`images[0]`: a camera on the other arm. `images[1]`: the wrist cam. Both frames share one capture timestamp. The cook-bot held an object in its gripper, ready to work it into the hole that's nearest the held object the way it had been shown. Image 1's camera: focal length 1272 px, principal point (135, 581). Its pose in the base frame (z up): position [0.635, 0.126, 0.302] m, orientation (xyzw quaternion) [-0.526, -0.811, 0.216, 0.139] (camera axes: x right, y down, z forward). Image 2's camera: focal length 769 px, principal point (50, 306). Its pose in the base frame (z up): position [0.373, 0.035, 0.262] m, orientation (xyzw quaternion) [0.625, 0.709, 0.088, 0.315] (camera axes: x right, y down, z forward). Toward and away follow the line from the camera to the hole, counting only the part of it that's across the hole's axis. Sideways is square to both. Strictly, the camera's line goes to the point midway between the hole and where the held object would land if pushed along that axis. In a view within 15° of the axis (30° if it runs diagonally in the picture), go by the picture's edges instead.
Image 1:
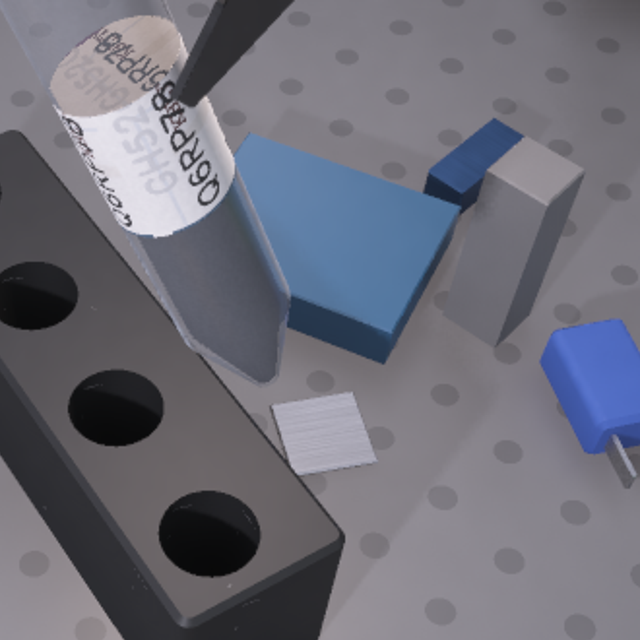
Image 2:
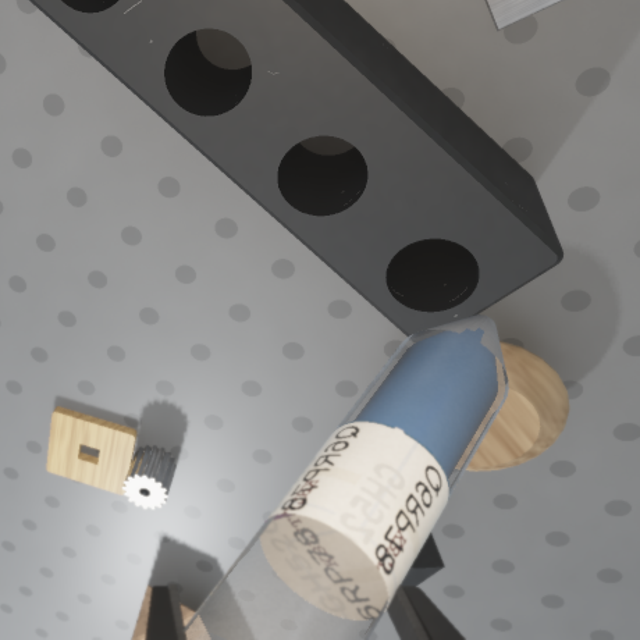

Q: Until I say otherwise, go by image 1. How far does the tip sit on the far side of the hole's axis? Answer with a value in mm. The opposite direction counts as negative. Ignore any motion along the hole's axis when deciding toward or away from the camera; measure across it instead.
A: +11.7

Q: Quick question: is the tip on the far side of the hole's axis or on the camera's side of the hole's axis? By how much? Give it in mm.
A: far side, 11.7 mm

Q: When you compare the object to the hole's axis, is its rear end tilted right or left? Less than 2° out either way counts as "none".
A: left

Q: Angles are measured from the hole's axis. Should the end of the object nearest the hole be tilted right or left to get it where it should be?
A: left
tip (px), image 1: (266, 376)
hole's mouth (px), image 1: (209, 533)
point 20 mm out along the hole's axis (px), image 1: (213, 485)
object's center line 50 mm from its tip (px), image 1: (179, 199)
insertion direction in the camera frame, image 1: [0.00, 0.50, 0.87]
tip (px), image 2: (482, 325)
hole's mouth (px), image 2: (431, 276)
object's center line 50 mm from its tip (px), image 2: (391, 461)
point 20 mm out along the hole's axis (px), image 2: (435, 313)
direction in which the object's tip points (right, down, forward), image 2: [0.66, -0.50, 0.56]
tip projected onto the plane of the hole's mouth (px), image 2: (465, 237)
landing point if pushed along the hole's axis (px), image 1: (249, 495)

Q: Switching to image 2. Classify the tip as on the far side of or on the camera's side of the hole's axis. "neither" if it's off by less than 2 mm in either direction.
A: camera's side

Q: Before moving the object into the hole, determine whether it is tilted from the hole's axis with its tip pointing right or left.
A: right

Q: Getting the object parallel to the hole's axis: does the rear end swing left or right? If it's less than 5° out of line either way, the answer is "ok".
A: right
